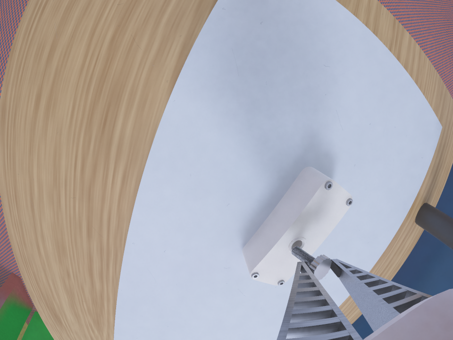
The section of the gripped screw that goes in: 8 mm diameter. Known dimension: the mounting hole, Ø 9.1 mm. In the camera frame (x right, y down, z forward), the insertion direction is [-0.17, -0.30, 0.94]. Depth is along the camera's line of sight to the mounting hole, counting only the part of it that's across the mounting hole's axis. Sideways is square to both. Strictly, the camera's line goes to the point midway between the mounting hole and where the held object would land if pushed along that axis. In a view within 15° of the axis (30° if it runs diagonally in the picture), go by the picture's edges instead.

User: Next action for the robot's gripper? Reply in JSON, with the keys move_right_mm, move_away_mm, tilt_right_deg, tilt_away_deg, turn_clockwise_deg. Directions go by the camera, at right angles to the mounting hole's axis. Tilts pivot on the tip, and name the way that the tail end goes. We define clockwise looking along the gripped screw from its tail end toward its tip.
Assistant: {"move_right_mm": 4.0, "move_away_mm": -1.0, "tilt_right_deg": -16, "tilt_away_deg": -2, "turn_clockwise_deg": 0}
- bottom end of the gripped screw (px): (294, 250)
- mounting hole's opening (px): (298, 245)
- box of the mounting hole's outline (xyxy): [292, 241, 303, 250]
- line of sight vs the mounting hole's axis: 48 degrees
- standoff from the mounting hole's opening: 1.1 mm
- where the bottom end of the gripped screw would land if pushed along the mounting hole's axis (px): (294, 249)
